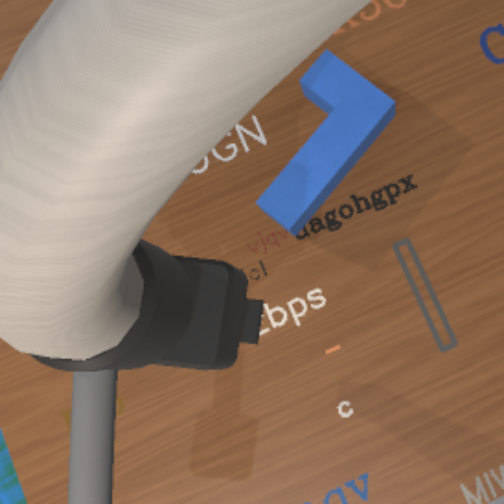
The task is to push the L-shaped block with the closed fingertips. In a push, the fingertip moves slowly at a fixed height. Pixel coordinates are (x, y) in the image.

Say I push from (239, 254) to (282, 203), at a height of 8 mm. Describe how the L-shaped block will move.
It slides along with almost no turn.
